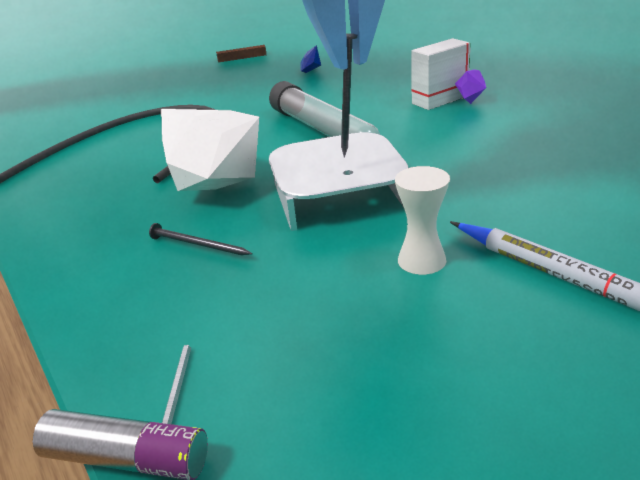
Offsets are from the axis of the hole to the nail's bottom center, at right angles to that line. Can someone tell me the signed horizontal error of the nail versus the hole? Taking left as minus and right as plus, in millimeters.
-1.3 mm
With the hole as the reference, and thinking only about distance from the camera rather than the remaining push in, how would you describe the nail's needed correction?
Closer to the camera
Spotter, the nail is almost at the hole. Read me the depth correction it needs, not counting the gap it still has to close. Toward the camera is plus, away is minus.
+1.9 mm
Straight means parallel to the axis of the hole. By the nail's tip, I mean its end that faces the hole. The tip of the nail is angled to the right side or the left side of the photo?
It is angled to the left side.
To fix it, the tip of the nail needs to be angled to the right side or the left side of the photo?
It needs to be angled to the right side.
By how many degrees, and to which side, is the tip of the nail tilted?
6° to the left
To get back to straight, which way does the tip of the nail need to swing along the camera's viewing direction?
Away from the camera
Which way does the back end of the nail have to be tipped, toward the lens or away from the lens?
Toward the lens
